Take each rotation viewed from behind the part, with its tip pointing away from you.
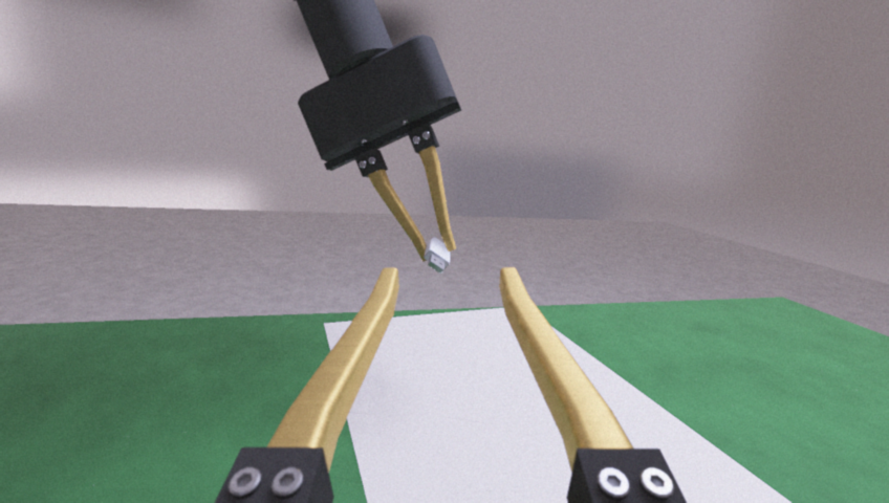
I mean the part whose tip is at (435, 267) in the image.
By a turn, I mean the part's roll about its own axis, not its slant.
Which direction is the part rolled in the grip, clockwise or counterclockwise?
Clockwise
